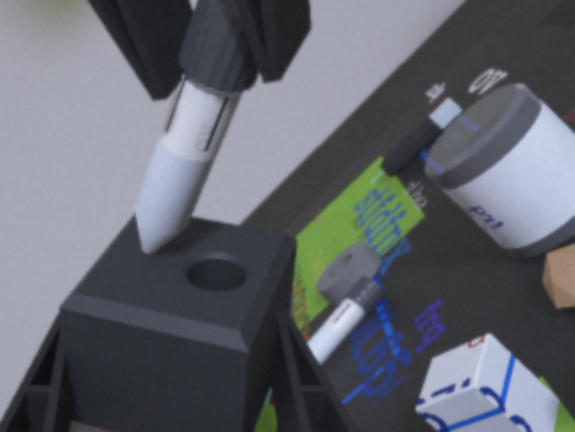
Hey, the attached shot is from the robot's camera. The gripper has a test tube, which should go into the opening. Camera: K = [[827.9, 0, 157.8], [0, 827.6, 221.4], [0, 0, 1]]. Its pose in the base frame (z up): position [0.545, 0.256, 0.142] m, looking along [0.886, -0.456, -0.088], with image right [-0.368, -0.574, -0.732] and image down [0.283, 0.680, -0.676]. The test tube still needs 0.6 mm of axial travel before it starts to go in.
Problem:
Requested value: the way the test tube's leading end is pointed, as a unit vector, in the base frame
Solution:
[0.87, 0.35, -0.34]

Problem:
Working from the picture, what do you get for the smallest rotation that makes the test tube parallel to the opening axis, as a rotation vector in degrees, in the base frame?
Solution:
[-6, 18, 4]

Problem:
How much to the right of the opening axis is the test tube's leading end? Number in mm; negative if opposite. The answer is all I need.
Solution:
-13.1

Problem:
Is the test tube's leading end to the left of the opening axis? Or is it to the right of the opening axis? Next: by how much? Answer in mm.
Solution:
13.1 mm left

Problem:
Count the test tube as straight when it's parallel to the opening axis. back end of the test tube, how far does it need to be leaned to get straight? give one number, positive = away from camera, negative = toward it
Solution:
+11°

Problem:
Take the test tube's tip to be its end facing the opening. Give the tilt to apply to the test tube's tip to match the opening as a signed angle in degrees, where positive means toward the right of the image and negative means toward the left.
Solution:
+16°

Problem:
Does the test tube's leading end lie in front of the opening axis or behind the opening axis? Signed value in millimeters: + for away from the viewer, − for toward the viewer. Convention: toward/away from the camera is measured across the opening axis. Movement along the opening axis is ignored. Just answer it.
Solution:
6.2

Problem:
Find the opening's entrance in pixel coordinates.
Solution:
(216, 271)

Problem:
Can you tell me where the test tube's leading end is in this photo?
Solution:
(148, 249)

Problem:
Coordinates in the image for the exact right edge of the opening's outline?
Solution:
(246, 271)

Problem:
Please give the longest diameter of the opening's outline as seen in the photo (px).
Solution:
60

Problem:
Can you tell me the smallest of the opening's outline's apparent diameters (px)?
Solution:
33

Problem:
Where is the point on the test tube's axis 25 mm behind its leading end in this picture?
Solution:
(186, 149)

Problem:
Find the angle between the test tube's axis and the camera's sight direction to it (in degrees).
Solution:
48

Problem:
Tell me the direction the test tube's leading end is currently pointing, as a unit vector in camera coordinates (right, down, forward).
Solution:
[-0.27, 0.72, 0.64]

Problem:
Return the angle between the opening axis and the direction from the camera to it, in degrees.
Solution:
56

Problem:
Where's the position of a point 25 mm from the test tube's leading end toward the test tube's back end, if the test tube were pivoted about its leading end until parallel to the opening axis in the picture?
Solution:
(148, 131)

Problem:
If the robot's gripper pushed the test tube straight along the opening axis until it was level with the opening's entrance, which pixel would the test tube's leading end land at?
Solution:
(148, 251)

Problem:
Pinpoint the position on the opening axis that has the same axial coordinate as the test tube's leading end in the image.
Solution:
(216, 268)
